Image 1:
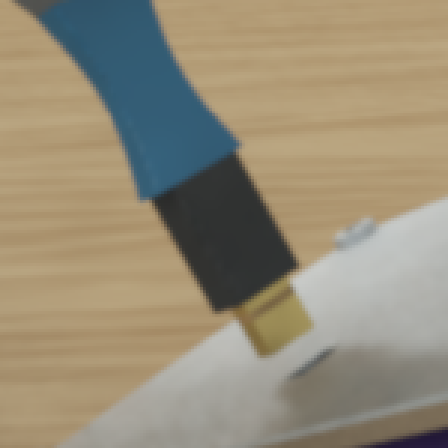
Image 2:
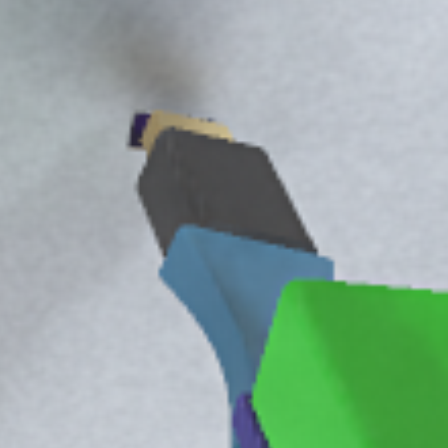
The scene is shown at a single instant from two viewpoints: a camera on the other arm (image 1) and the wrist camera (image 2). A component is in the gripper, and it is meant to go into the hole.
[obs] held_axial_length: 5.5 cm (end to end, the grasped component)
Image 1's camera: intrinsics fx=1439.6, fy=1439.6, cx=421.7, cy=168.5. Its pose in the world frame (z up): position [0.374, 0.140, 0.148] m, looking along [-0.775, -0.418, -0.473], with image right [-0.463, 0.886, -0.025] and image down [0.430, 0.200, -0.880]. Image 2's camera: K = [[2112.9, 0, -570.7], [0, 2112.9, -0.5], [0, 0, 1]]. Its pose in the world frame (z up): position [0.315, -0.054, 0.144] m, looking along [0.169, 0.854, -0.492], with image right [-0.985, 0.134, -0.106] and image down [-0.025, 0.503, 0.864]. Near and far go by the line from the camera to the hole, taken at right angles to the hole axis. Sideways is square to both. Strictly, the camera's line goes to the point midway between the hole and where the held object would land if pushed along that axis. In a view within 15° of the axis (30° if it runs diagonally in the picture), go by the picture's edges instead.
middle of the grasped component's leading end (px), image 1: (287,342)
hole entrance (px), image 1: (312,362)
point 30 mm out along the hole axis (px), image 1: (141,57)
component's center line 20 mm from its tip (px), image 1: (174,142)
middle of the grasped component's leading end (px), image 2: (182,131)
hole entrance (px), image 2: (171,134)
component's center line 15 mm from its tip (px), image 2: (238,252)
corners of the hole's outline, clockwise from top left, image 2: (136,114), (214,121), (206,154), (128,147)
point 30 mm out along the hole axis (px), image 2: (289,399)
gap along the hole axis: 2.4 mm
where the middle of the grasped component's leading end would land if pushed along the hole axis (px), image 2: (174,113)
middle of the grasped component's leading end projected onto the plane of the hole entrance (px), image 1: (300,366)
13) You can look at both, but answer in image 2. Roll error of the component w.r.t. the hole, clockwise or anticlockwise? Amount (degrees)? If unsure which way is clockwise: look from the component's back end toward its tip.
8.7° clockwise
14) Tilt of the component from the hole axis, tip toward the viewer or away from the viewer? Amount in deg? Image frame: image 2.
0.0°
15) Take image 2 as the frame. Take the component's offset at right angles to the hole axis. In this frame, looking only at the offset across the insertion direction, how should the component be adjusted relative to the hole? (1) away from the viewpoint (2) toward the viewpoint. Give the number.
1
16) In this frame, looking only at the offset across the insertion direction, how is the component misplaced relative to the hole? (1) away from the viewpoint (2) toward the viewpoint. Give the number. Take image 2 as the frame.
2
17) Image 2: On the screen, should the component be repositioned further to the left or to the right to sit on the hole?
It should be repositioned further to the left.
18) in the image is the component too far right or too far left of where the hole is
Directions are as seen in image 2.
too far right
